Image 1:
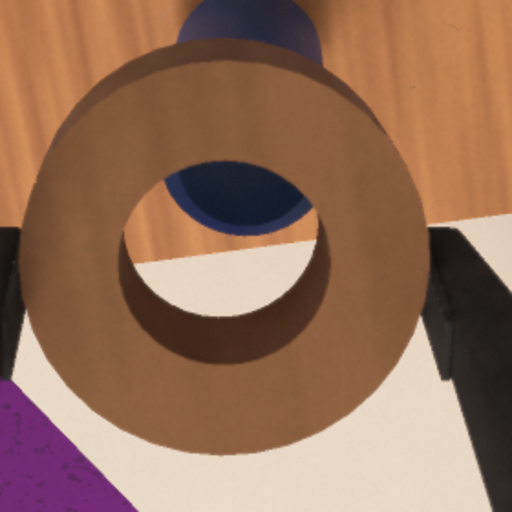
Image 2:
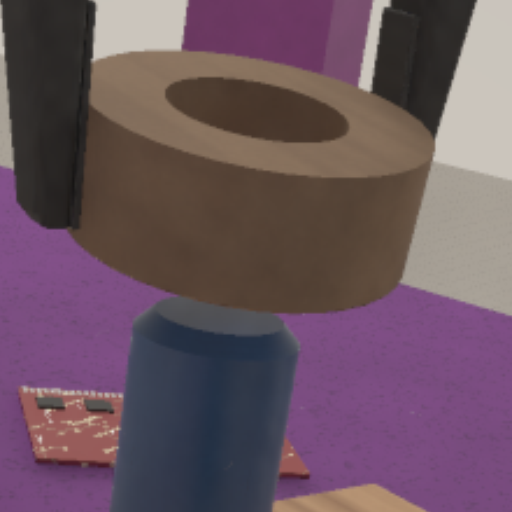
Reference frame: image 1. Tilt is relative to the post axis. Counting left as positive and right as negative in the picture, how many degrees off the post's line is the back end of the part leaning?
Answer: -2°

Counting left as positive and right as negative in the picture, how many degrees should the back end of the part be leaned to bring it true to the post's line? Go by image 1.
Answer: 2°

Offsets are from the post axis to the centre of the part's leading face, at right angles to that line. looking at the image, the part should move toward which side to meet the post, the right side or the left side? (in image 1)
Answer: the right side

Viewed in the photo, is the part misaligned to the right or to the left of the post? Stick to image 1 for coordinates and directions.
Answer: Left

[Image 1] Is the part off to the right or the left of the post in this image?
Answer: The left

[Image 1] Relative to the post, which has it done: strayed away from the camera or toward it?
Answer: away

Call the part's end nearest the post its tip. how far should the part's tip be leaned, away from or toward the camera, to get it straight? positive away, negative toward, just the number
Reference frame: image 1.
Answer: -9°
